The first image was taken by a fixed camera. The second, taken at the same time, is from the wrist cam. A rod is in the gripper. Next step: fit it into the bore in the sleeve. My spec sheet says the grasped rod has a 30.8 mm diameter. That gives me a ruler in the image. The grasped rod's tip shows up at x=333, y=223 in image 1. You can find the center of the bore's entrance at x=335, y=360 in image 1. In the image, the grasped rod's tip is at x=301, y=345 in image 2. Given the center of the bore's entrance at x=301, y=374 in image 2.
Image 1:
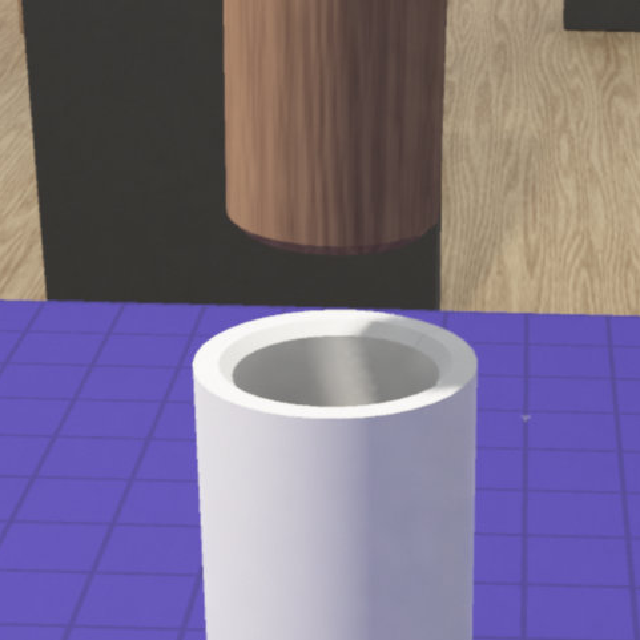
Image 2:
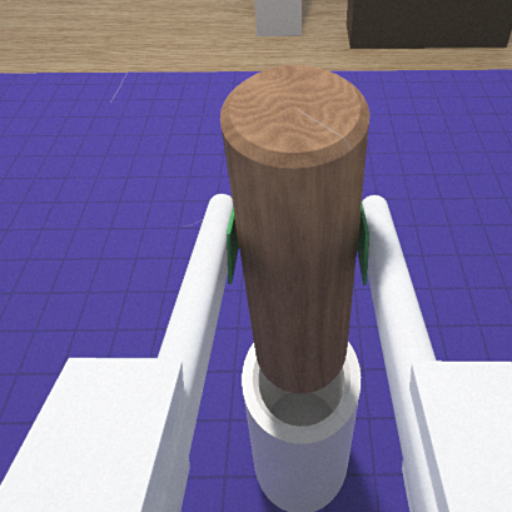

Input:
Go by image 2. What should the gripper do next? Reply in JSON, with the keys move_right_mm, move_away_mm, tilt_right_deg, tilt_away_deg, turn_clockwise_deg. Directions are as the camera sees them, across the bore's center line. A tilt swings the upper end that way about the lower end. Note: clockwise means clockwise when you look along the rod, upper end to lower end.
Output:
{"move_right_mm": 0.2, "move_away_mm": 0.0, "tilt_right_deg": 1, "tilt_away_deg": 2, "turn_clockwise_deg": 0}

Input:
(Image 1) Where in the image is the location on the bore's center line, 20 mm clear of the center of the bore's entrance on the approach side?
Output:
x=333, y=233

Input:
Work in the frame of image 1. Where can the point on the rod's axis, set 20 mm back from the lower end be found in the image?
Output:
x=335, y=87

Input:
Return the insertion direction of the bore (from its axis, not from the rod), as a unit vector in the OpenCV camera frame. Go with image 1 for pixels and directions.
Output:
[-0.02, 0.90, 0.45]

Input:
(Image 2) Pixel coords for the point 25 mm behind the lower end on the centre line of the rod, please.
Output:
x=300, y=307

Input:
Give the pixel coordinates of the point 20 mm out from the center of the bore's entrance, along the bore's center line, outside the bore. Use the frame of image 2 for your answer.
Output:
x=301, y=347

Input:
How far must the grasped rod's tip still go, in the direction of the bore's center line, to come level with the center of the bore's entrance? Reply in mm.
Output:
21.6 mm

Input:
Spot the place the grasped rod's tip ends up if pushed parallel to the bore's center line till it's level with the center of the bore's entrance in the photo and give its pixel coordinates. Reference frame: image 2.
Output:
x=300, y=374

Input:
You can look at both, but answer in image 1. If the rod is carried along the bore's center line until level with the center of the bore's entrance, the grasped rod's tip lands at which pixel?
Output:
x=335, y=361

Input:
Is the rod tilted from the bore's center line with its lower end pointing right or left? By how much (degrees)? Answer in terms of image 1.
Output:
Left, 1 degree
